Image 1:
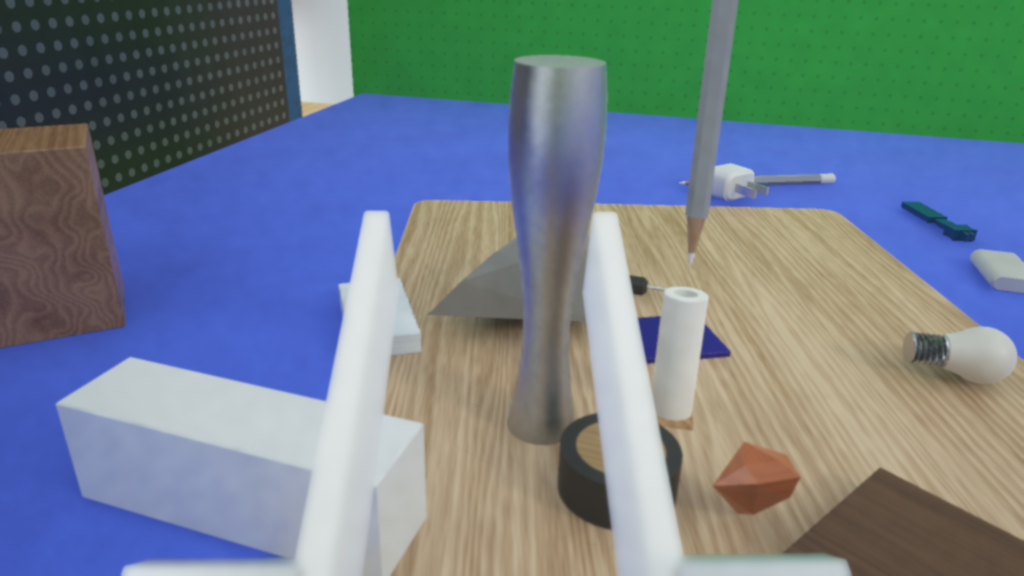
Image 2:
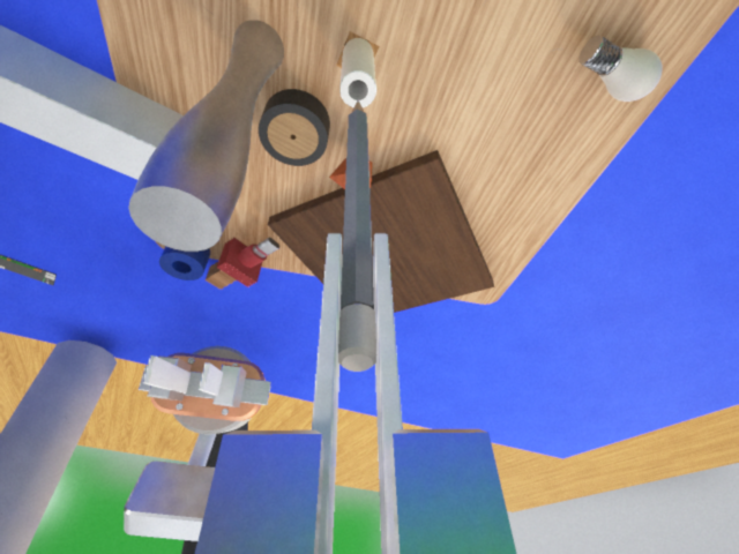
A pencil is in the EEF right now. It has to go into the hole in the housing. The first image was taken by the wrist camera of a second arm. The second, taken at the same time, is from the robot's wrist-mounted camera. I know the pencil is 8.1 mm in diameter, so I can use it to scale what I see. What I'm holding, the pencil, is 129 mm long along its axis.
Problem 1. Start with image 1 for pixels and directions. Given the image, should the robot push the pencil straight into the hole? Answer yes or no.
Yes. It's lined up and straight, so slide it straight in.
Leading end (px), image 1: (689, 264)
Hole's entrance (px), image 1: (686, 293)
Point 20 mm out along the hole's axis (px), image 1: (693, 241)
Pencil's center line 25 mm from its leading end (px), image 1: (699, 197)
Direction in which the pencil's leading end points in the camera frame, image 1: [-0.05, 0.94, 0.33]
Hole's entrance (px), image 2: (358, 90)
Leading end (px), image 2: (358, 100)
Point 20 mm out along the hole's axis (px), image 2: (358, 109)
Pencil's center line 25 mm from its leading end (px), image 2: (358, 127)
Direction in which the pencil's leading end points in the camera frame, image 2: [-0.02, -0.70, 0.71]
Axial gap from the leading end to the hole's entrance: 11.1 mm
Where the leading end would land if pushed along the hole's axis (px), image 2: (358, 90)
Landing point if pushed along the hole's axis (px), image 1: (686, 293)
